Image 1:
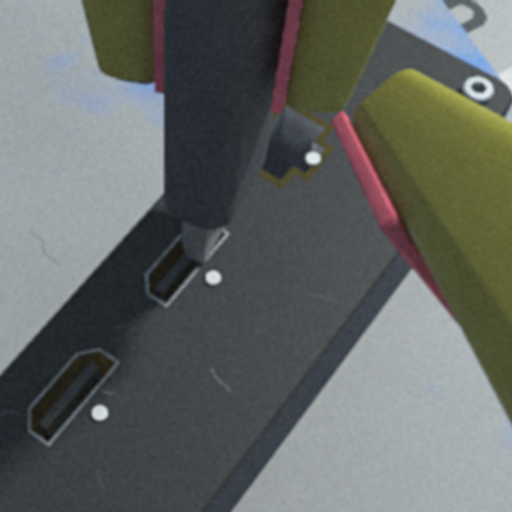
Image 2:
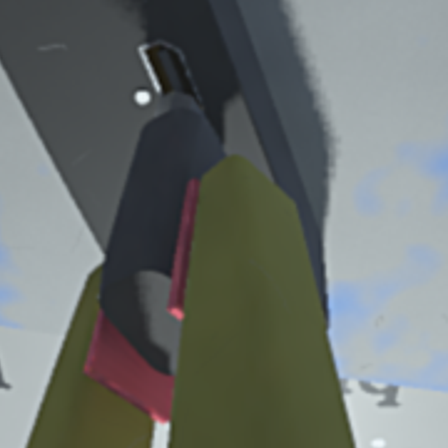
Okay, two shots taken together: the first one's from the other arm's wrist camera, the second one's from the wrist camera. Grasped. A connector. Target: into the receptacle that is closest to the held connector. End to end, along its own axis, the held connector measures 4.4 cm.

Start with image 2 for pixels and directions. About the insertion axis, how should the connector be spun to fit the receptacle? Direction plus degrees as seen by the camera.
CW 10°

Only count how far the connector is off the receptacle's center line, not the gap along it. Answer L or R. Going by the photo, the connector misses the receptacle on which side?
R

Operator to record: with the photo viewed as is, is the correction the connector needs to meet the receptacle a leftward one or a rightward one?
Leftward

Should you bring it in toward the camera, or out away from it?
In toward the camera

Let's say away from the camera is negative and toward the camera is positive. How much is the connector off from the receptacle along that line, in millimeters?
-6.1 mm

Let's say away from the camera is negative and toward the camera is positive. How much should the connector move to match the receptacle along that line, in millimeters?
+6.1 mm
